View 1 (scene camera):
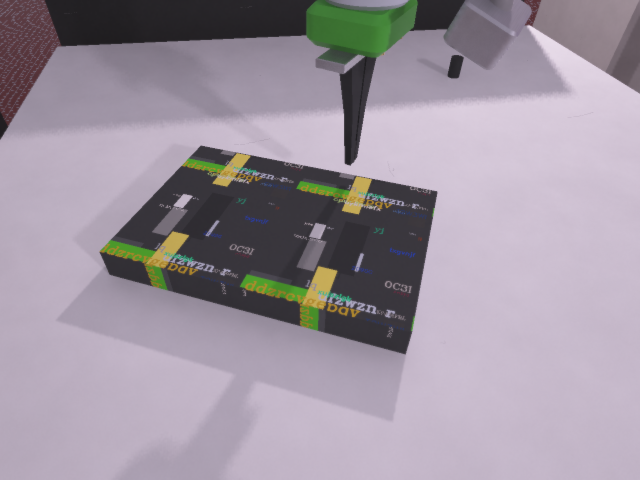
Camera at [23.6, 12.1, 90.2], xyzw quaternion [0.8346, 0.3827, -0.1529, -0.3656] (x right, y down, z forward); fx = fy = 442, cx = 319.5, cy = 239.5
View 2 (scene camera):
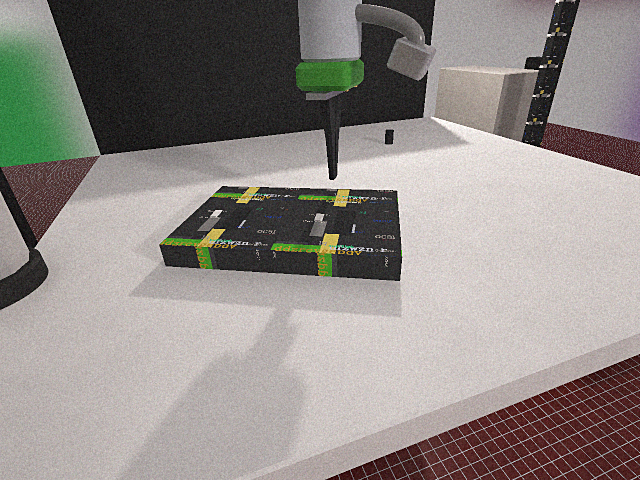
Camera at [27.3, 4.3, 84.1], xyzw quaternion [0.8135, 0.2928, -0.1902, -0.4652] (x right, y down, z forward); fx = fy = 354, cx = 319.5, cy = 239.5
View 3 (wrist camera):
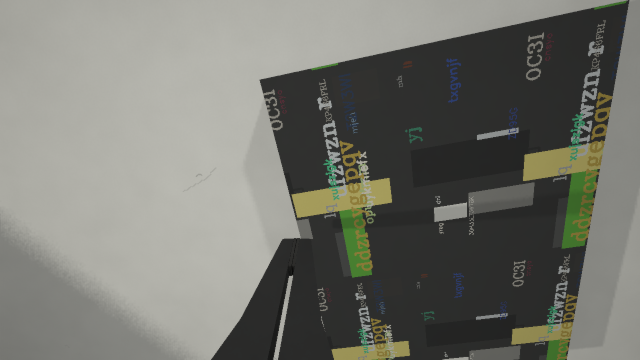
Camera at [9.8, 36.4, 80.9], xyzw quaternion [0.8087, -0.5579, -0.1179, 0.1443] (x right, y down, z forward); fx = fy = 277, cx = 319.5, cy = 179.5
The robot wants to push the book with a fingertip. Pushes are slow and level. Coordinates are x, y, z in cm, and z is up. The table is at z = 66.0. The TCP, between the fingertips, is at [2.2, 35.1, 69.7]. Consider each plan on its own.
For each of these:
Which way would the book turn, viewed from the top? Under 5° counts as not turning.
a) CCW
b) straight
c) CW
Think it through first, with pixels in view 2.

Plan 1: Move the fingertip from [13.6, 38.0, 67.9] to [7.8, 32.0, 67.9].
Center of mass: [293, 224]
Path: [434, 207] to [356, 213]
Looking along the push, its line passes 0.1 cm left of the center of mass.
That leaves almost no lever to turn it.
Answer: b

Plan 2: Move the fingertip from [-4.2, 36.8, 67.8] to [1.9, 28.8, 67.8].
Center of mass: [293, 224]
Path: [304, 179] to [295, 211]
The line of the push goes through the center of mass.
That leaves almost no lever to turn it.
Answer: b

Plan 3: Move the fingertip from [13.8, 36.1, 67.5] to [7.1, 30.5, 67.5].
Center of mass: [293, 224]
Path: [427, 218] to [342, 220]
The line of the push goes through the center of mass.
That leaves almost no lever to turn it.
Answer: b
